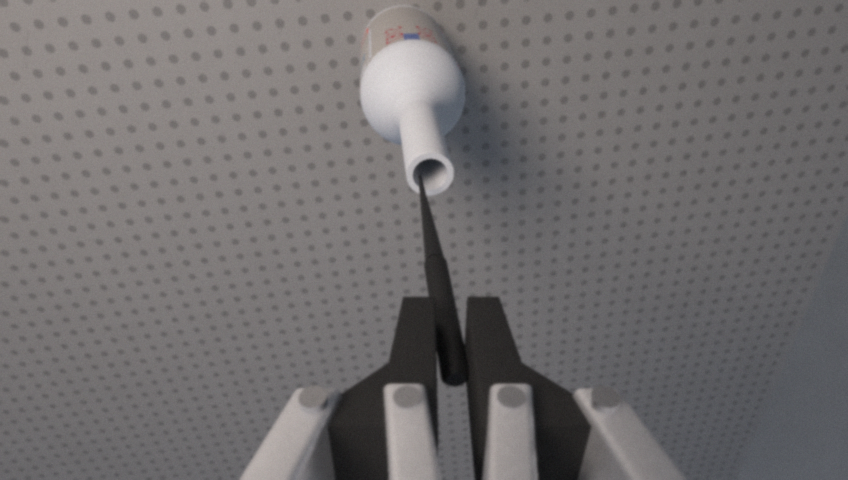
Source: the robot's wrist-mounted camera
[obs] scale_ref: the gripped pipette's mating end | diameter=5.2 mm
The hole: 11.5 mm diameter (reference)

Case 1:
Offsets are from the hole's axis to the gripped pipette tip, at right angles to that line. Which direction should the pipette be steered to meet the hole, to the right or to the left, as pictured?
It should be steered to the right.

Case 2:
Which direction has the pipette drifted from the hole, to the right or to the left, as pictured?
It has drifted to the left.

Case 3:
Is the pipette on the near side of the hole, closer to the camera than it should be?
Yes
